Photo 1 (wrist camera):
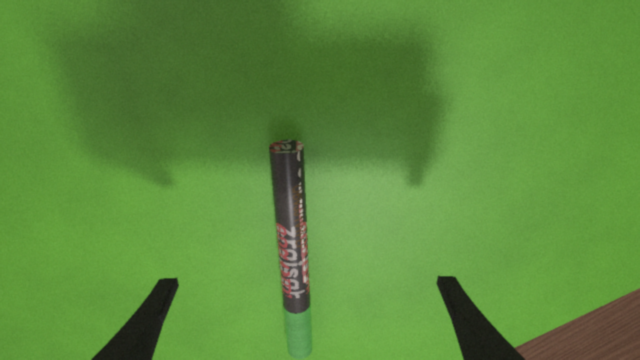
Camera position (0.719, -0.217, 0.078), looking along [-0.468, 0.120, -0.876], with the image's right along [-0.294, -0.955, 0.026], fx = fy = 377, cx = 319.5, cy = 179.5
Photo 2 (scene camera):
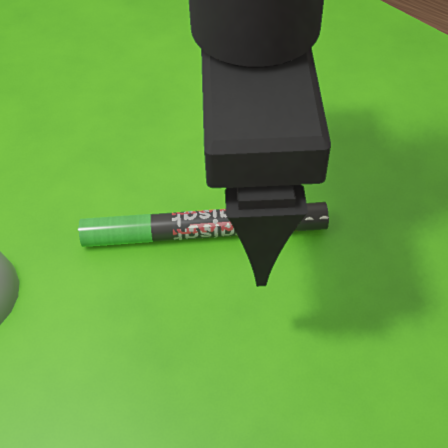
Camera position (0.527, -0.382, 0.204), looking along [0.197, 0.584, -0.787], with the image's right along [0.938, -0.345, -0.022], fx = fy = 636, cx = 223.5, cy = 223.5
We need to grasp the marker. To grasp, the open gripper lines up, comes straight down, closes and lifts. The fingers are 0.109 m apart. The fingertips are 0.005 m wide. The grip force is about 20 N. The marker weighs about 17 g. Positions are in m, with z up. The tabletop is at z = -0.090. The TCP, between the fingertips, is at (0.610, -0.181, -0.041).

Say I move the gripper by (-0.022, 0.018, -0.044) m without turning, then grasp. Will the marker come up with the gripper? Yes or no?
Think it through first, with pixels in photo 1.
Open fingertips: (190, 260) and (387, 259)
Their height above the table: 0.005 m
Way in: clear.
The fingers overlap it by 0.011 m from their tips.
Width at the pads: 0.015 m
Once gripped, the pads press on it head-on.
Weight: about 17 g
Center of mass: (294, 264), 0.000 m horizontally from the middle of where it's gripped
The pads can hold that.
Answer: Yes

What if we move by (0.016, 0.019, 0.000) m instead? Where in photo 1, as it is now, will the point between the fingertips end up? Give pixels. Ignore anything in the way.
(251, 263)

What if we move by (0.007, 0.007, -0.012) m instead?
(289, 253)

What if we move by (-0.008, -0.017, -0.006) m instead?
(352, 274)

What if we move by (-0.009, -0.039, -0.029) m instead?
(390, 232)
